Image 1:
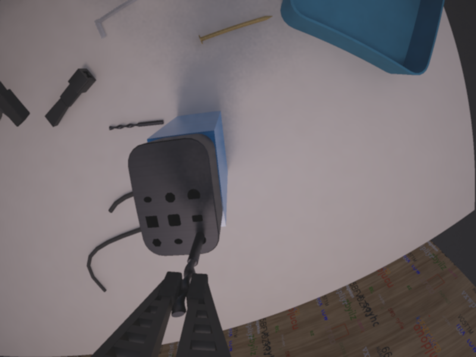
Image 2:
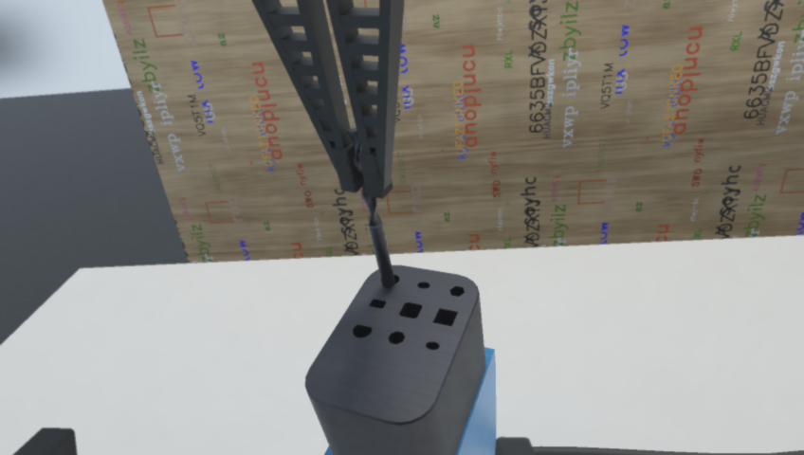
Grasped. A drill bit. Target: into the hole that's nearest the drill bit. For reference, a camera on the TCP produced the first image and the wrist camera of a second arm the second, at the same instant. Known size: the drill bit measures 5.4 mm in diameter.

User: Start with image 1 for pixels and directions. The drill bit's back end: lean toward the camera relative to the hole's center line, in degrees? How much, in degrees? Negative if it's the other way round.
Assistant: 0
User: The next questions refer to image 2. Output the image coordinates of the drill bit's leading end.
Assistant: [388, 284]
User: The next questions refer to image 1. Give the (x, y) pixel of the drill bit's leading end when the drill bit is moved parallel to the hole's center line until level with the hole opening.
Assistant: [200, 235]
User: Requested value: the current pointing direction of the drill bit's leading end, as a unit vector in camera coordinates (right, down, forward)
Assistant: [-0.02, -0.22, 0.98]
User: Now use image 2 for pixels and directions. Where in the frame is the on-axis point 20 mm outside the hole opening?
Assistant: [383, 241]
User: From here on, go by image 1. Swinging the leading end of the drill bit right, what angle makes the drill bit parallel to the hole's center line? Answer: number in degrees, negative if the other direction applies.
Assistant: 0
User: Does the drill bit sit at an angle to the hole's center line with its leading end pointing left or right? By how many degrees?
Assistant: 0°
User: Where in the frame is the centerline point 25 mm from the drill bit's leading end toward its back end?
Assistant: [194, 256]
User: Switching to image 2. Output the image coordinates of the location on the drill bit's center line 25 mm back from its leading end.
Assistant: [377, 235]
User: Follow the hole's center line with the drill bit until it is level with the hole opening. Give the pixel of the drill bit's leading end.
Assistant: [388, 284]
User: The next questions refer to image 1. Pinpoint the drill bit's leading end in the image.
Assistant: [200, 235]
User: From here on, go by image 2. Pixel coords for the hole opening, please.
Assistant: [391, 279]
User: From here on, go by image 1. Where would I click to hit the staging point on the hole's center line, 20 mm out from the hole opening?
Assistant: [196, 256]
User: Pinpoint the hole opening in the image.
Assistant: [200, 239]
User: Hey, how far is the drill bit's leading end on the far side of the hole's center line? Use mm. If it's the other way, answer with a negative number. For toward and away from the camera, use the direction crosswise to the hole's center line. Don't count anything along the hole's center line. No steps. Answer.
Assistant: -2.7
